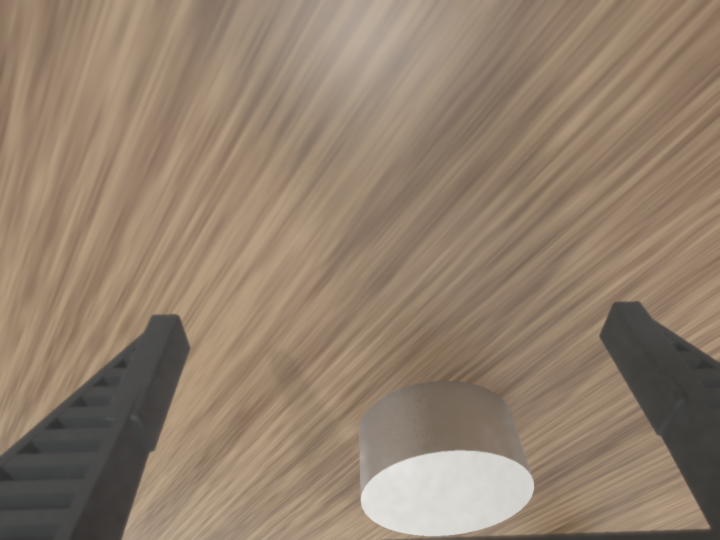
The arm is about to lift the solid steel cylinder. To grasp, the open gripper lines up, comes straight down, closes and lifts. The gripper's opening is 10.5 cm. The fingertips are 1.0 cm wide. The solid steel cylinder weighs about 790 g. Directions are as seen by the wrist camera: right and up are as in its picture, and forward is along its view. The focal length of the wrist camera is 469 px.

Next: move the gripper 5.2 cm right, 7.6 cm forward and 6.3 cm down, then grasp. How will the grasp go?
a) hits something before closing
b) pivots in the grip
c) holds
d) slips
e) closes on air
a

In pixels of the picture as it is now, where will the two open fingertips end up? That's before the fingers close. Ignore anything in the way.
(381, 460) and (634, 452)
